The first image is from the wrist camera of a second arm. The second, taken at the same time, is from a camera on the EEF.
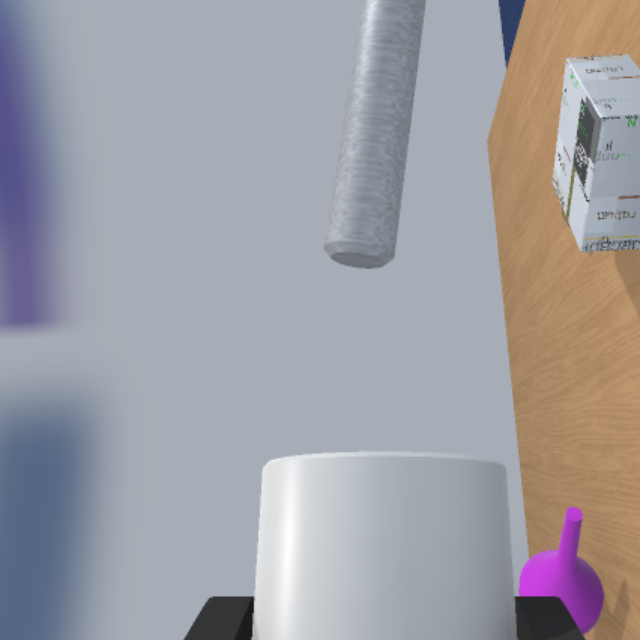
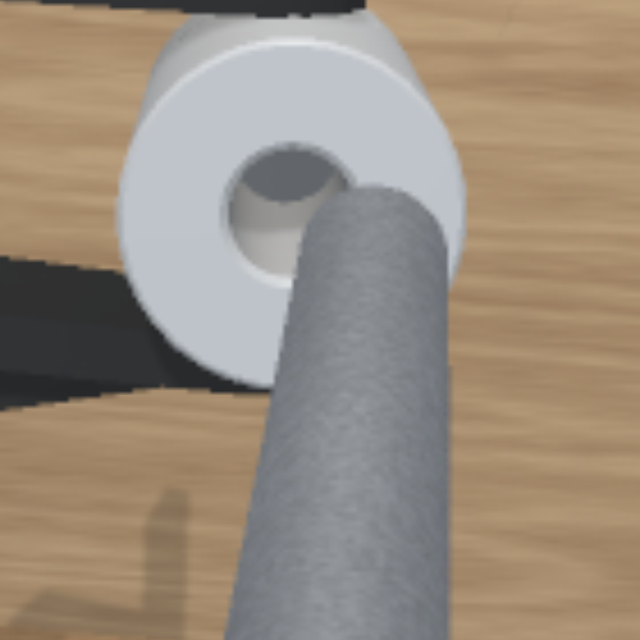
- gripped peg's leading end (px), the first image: x=357, y=260
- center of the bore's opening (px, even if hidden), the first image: x=384, y=464
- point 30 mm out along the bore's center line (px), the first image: x=384, y=181
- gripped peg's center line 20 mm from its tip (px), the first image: x=380, y=100
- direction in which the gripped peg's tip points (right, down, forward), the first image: [-0.12, 0.95, -0.29]
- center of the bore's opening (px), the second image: x=292, y=215
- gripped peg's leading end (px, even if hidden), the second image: x=374, y=251
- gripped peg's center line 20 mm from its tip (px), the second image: x=359, y=412
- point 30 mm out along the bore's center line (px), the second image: x=306, y=347
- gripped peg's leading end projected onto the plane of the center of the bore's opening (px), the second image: x=353, y=169
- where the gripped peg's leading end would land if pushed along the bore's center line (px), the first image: x=354, y=468
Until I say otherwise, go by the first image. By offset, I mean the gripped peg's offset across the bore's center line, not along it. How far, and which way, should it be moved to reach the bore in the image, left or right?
2.9 mm right
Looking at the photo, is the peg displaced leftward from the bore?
Yes
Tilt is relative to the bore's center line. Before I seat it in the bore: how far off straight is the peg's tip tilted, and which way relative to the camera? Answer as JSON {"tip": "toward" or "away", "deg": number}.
{"tip": "away", "deg": 5}
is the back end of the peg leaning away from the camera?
no
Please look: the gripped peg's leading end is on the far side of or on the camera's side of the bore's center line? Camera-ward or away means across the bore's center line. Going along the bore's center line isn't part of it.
far side
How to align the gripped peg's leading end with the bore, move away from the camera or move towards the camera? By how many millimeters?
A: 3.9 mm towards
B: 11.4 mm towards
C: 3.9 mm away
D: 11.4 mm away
A
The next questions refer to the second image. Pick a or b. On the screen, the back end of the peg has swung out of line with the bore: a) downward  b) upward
a
